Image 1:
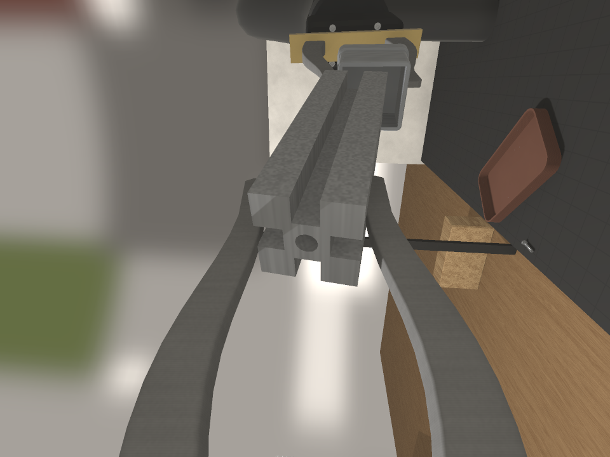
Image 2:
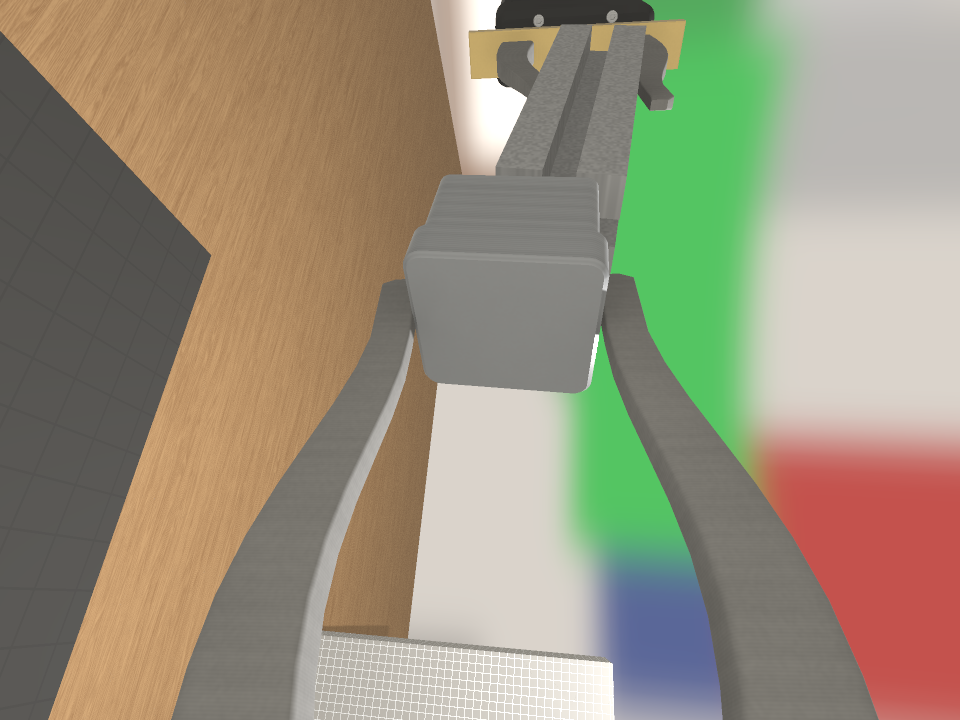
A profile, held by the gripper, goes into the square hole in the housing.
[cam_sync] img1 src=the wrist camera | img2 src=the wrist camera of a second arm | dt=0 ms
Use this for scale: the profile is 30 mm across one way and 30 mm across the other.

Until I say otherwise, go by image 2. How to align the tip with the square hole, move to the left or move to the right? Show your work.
Tip at (555, 227), square hole at (517, 242)
Gap along the axis ≈ 6.2 mm
Pushed straight in, it lands at (554, 242)
Its miss has a component of 36.6 px to the right
Scale that way ≈ 4.13 px/mm
Offset = 36.6 / 4.13 = 8.9 mm
=> Left

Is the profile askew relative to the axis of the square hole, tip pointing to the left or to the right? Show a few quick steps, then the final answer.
Tip at (555, 227)
50 mm back along its center line: (580, 137)
If it were straight, that would be at (562, 135)
The difference has a component of 17.9 px to the right
At about 3.23 px/mm, that's 17.9 / 3.23 = 5.5 mm
Its rear end leans asin(5.5 / 50) = 6° that way, so its tip points to the left
=> Left

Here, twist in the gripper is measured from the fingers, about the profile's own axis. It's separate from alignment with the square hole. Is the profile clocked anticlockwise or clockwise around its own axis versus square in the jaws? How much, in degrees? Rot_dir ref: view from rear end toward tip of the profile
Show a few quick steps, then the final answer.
Across its tip, its midline runs from (497, 222) to (617, 233)
Square in the fingers, that would run from (497, 222) to (617, 233)
So it's rolled about 0°
=> 0 degrees

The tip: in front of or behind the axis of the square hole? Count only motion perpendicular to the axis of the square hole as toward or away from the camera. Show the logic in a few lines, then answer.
Image 2: tip at (555, 227), square hole at (517, 242)
Image 1: tip at (354, 102), square hole at (371, 98)
Let g be the gap along the axis, d the offset away from image 2's camera, and s the offset to the right in image 2
s ≈ 8.9 mm
In image 2 it looks 4.7 mm out along the axis: 0.59 g - 0.81 d + 0.05 s = 4.7
In image 1 it looks 0.4 mm out along the axis: 0.33 g + 0.94 d - 0.1 s = 0.4
Solving: g = 6.1 mm, d = -0.8 mm
=> In front

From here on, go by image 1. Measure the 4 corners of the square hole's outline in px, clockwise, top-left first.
(342, 66), (406, 66), (397, 127), (340, 126)

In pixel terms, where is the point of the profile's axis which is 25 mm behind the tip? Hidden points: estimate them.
(347, 122)

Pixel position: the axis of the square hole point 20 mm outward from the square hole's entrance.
(372, 113)

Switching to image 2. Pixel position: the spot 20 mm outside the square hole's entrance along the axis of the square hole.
(524, 198)

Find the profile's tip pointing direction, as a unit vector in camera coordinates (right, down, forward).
[-0.25, 0.73, -0.64]

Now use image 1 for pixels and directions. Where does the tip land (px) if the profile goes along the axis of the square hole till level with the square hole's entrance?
(354, 97)

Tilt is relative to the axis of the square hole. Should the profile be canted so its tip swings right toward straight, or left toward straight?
Left

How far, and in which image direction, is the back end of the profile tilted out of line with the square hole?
6° to the left
